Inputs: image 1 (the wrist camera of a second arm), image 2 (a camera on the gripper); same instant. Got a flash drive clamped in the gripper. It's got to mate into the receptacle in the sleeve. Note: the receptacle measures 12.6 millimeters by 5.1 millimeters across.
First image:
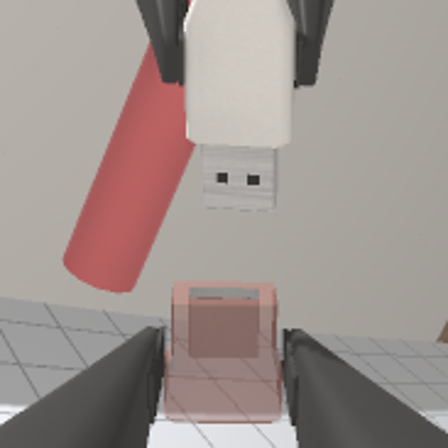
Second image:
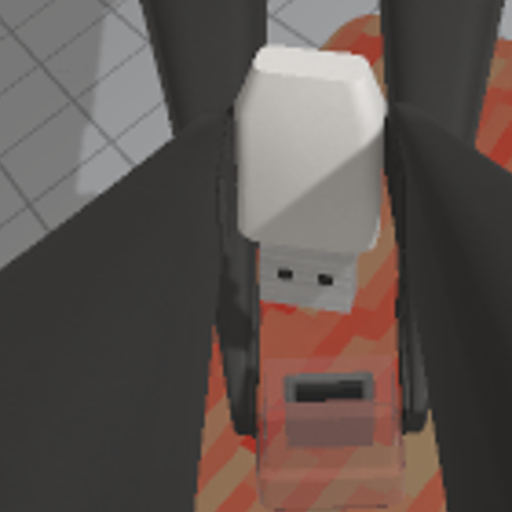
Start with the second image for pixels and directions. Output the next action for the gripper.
Swing the flash drive's back end 5.7 degrees towards the camera, pivoting on its leading end. Turn it 13.0 degrees counterclockwise, as seen from its back end. Move the flash drive 2.5 mm right and 2.4 mm towards the camera. Then slide it straight in.
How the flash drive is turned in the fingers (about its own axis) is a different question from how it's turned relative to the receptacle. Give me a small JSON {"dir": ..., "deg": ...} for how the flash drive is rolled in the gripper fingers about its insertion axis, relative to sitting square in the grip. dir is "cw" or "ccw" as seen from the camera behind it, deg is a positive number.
{"dir": "cw", "deg": 12.9}
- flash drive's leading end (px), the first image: (240, 205)
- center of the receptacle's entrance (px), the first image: (224, 293)
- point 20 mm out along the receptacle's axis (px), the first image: (226, 186)
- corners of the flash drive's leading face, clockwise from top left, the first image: (209, 198), (277, 202), (273, 212), (203, 207)
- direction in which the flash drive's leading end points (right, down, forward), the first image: [0.00, 0.96, 0.29]
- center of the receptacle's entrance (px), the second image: (329, 387)
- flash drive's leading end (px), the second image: (308, 296)
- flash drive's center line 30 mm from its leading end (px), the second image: (310, 115)
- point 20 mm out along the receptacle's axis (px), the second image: (327, 297)
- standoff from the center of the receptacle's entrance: 17.4 mm
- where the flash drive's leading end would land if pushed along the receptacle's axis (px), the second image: (311, 374)
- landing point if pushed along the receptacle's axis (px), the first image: (238, 298)
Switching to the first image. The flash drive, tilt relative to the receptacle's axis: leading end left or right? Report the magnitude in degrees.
right, 1.6 degrees
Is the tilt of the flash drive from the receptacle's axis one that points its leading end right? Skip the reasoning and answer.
yes
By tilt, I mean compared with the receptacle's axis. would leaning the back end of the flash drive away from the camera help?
yes
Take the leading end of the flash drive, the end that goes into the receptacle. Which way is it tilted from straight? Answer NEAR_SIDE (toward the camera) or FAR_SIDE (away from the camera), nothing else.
FAR_SIDE
